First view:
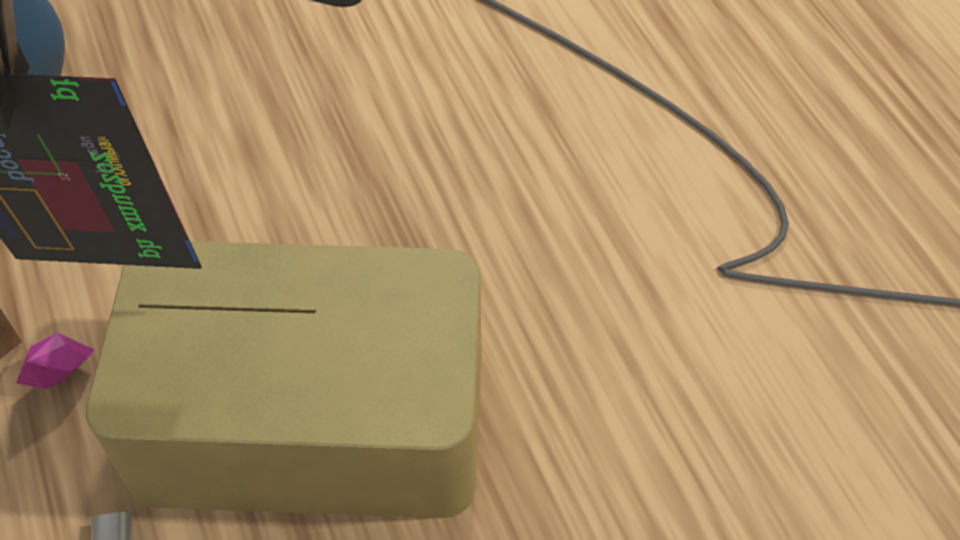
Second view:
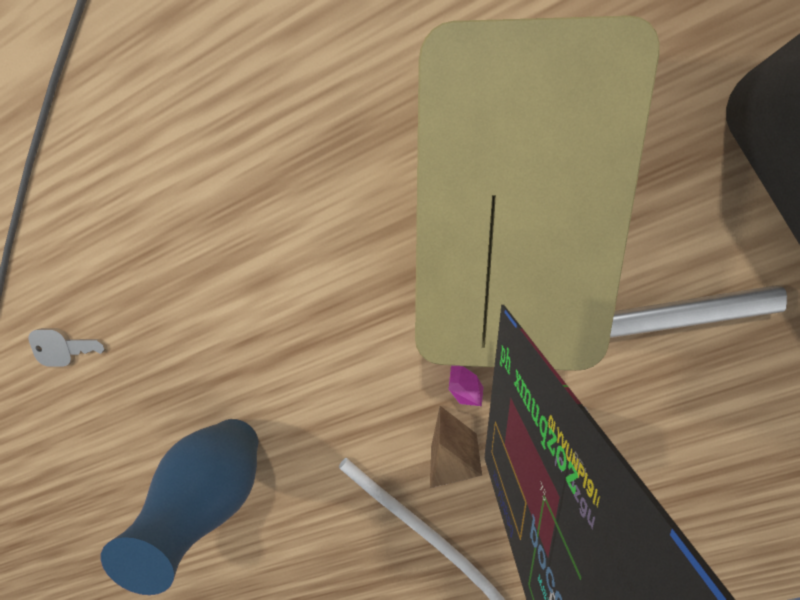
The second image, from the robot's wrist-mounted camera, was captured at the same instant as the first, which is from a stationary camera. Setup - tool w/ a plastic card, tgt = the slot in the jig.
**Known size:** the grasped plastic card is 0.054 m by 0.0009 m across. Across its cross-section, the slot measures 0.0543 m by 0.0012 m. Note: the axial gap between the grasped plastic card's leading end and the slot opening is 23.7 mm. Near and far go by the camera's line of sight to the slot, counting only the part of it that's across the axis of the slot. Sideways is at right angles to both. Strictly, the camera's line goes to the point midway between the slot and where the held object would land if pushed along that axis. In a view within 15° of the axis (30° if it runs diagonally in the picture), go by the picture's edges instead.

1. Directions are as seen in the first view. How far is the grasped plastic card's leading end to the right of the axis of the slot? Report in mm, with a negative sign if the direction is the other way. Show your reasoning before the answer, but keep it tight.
Tip at (108, 263), slot at (226, 308)
Gap along the axis ≈ 23.7 mm
Pushed straight in, it lands at (129, 308)
Its miss has a component of 89.3 px to the left
Scale that way ≈ 3.4 px/mm
Offset = 89.3 / 3.4 = 26.3 mm
=> -26.3
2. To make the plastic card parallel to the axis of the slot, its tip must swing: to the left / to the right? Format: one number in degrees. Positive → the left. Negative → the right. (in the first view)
3
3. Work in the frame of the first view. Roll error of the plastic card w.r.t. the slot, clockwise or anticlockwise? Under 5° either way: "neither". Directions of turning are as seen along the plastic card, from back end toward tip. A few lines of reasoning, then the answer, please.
Across its tip, its midline runs from (21, 258) to (197, 267)
Matched to the slot, that would run from (20, 260) to (197, 265)
So it's rolled about 1° clockwise
=> neither
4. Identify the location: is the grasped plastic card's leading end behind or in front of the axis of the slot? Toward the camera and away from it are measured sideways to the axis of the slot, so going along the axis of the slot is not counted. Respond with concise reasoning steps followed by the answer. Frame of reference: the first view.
The first view: tip at (108, 263), slot at (226, 308)
The second view: tip at (493, 386), slot at (488, 276)
Let g be the gap along the axis, d the offset away from the first view's camera, and s the offset to the right in the first view
s ≈ -26.3 mm
In the first view it looks 23.0 mm out along the axis: 0.57 g + 0.82 d + 0.05 s = 23.0
In the second view it looks -12.7 mm across the axis (right is positive): -1.0 d - 0.02 s = -12.7
Solving: g = 23.6 mm, d = 13.2 mm
=> behind
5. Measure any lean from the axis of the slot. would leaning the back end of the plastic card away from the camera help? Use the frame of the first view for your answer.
yes
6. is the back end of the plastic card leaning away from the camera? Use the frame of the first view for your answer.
no
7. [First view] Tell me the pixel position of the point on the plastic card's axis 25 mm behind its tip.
(81, 217)
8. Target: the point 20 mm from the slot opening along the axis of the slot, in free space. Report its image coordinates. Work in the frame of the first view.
(213, 271)
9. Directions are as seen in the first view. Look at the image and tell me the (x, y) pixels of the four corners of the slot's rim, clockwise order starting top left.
(141, 304), (312, 309), (311, 313), (141, 307)
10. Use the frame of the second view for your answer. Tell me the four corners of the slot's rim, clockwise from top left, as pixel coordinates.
(491, 198), (495, 199), (485, 345), (481, 345)
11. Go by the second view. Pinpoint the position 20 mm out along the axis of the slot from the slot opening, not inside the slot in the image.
(495, 292)
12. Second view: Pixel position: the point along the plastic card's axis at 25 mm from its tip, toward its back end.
(515, 436)
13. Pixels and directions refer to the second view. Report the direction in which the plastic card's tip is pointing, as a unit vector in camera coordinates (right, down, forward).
[-0.01, -0.31, 0.95]
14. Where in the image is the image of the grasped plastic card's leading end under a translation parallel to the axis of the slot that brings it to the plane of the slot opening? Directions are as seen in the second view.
(485, 353)
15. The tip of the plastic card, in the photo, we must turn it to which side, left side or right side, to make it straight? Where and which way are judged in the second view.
right
